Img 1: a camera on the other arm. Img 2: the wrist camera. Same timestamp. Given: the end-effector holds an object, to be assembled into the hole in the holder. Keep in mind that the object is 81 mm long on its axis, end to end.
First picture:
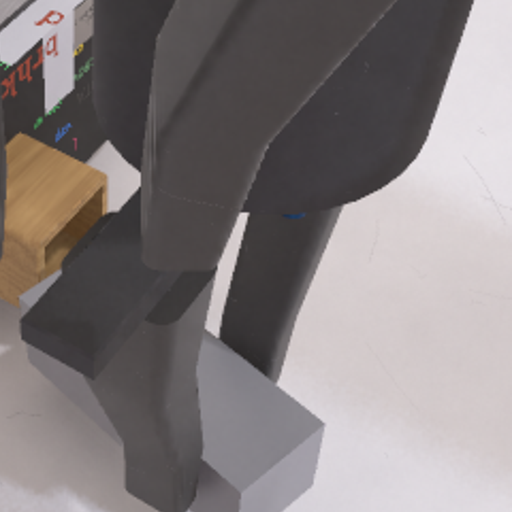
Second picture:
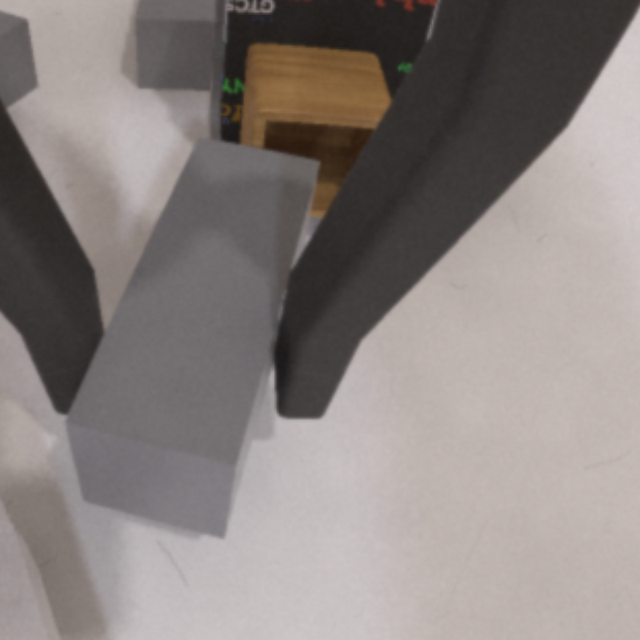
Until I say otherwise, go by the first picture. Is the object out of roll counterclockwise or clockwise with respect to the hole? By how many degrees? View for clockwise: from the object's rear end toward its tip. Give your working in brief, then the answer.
Across its tip, its midline runs from [23, 330] to [100, 277]
Matched to the hole, that would run from [23, 330] to [100, 278]
So it's rolled about 0°
Answer: 0 degrees
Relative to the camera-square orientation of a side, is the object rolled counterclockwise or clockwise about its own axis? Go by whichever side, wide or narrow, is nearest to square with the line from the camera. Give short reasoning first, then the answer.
Across its tip, its midline runs from [23, 330] to [100, 277]
Square to the camera, that would run from [30, 341] to [95, 265]
So it's rolled about 26° clockwise
Answer: Clockwise
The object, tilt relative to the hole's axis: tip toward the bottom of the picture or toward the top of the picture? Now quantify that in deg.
Up, 10 degrees
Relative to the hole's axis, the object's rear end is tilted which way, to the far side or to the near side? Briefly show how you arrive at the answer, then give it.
If it were straight, the object would be seen about 69° from end-on
It's seen about 58° from end-on
Its rear end leans 69 - 58 = 11° to the near side, so its tip points to the far side
Answer: Near side
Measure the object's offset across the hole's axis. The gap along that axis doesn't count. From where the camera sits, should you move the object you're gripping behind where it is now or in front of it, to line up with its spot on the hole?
Behind
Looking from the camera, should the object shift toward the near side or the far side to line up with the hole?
Far side
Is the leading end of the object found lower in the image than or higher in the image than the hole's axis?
Lower
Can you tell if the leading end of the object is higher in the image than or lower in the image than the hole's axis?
Lower
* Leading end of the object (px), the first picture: [62, 303]
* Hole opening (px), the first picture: [74, 249]
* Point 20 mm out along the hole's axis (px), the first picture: [134, 279]
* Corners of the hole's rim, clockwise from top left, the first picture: [103, 184], [101, 250], [47, 311], [44, 247]
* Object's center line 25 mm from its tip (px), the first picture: [123, 355]
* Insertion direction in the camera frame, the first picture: [-0.82, -0.46, 0.35]
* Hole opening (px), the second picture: [318, 169]
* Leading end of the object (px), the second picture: [253, 195]
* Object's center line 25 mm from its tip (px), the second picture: [229, 264]
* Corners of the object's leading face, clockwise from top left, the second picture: [198, 137], [319, 161], [303, 250], [195, 226]
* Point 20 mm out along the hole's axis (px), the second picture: [327, 226]
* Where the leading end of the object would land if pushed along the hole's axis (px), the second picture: [252, 176]
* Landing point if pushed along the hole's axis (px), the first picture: [42, 292]
